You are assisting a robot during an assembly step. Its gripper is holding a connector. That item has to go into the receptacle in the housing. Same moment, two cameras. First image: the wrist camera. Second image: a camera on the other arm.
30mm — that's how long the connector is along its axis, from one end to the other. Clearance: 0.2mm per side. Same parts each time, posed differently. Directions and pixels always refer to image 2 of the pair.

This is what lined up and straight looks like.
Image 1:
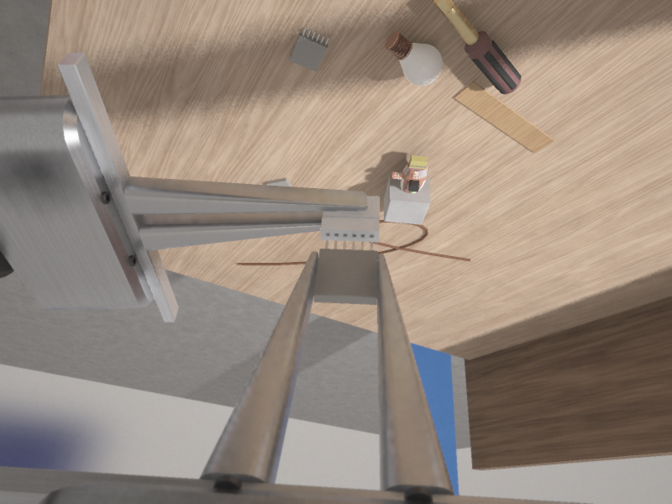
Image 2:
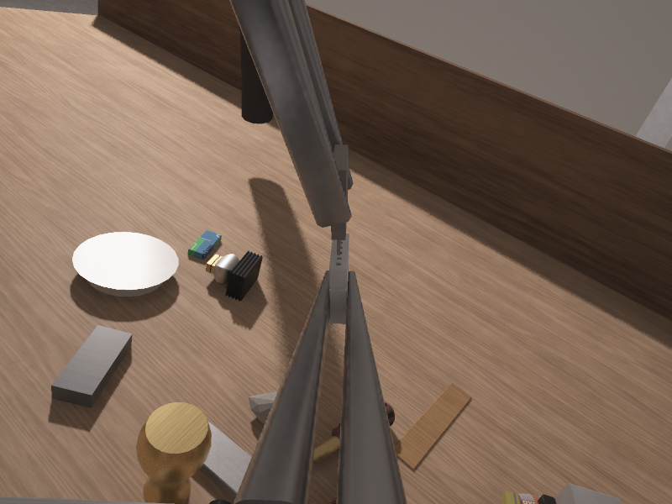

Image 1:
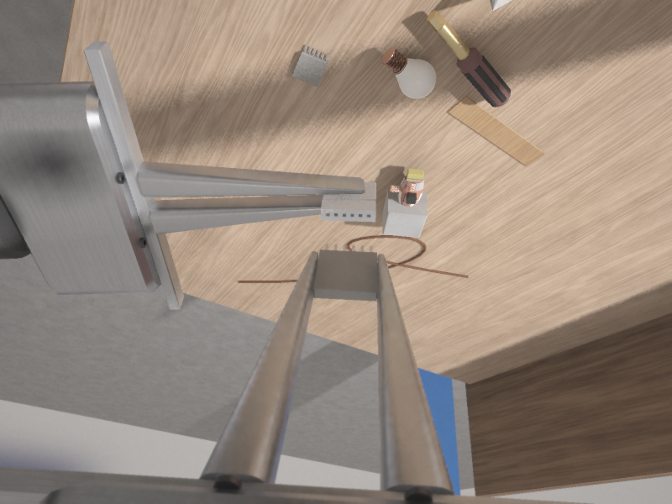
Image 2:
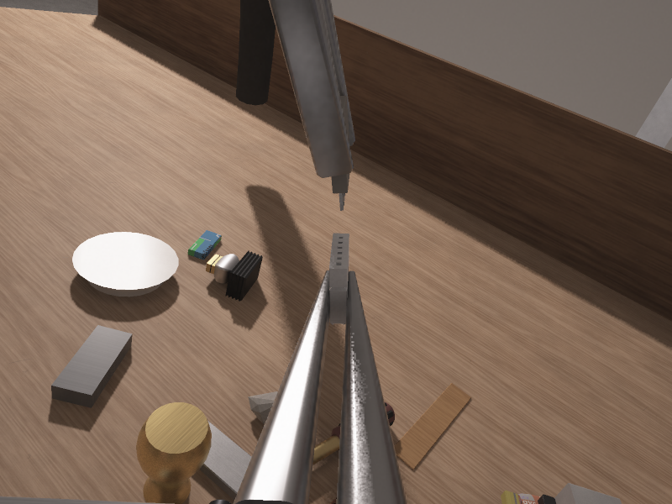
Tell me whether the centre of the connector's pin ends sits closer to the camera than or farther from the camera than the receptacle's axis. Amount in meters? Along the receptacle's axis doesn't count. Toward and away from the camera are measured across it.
Farther, 0.001 m
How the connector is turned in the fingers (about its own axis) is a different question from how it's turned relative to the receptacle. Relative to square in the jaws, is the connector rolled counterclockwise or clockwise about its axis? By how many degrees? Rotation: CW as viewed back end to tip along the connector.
Clockwise, 1 degree
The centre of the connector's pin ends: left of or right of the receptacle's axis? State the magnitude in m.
Right, 0.001 m
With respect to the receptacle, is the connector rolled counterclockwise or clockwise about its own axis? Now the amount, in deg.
Clockwise, 1 degree
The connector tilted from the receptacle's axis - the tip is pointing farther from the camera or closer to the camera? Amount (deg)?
0 degrees
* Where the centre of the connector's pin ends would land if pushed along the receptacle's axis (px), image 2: (343, 248)
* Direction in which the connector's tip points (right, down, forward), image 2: [0.07, 0.86, 0.51]
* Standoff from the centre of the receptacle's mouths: 0.019 m

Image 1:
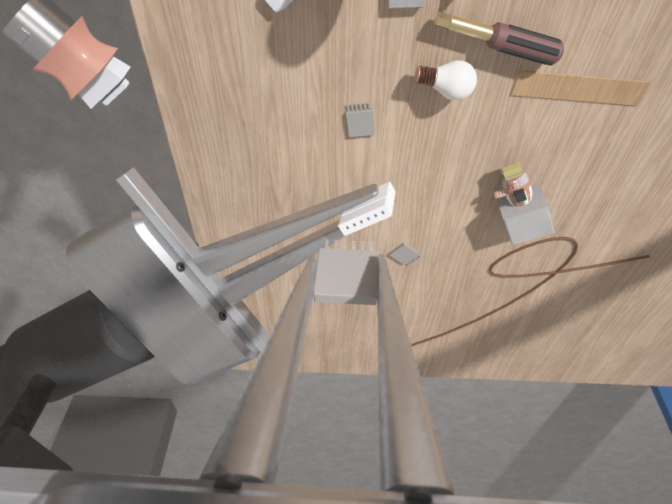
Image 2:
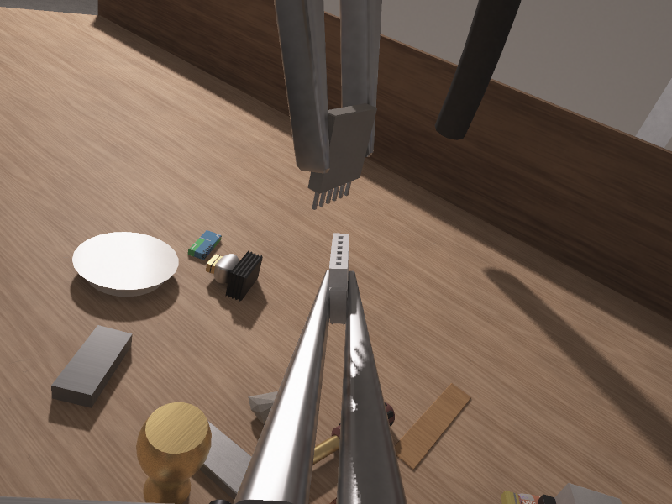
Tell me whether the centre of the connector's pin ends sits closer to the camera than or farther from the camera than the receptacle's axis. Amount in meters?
Closer, 0.002 m
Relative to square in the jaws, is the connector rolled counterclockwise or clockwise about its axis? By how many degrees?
Clockwise, 1 degree
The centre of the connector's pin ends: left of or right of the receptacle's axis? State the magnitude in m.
Left, 0.003 m
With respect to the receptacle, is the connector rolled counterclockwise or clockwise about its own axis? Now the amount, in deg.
Clockwise, 33 degrees
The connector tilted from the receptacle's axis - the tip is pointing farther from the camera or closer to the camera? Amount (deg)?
Farther, 1 degree
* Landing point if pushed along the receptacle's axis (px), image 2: (331, 253)
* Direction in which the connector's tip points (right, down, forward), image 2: [-0.20, 0.84, 0.51]
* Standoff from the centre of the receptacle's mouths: 0.019 m

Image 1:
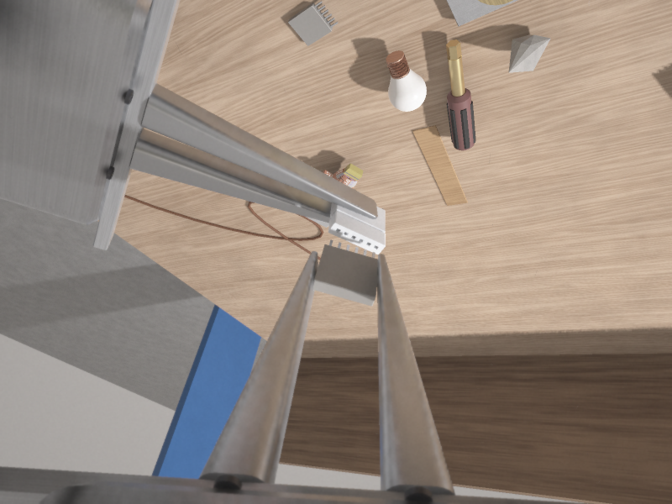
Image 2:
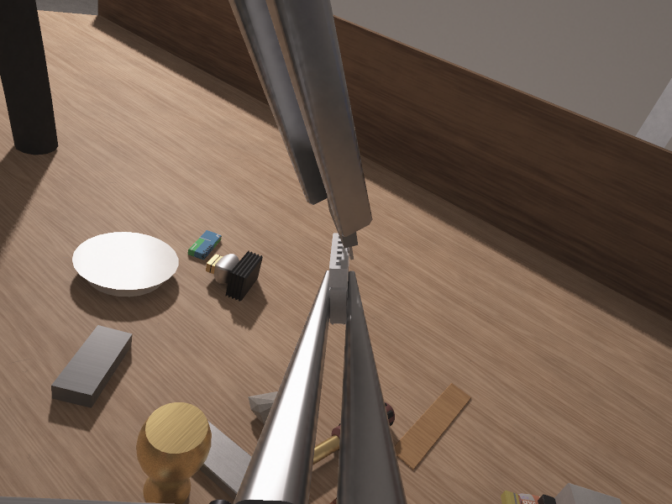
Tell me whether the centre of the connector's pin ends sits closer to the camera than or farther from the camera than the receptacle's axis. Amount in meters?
Closer, 0.001 m
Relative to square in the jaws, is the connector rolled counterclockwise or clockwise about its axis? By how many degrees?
Clockwise, 14 degrees
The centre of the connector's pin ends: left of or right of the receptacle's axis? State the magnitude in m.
Right, 0.002 m
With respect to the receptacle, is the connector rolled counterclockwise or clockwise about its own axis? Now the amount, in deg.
Counterclockwise, 15 degrees
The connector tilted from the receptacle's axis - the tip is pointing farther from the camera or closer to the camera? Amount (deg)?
Farther, 8 degrees
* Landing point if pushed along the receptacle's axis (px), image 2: (345, 251)
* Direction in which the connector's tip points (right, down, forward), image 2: [0.13, 0.77, 0.63]
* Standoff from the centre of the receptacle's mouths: 0.003 m
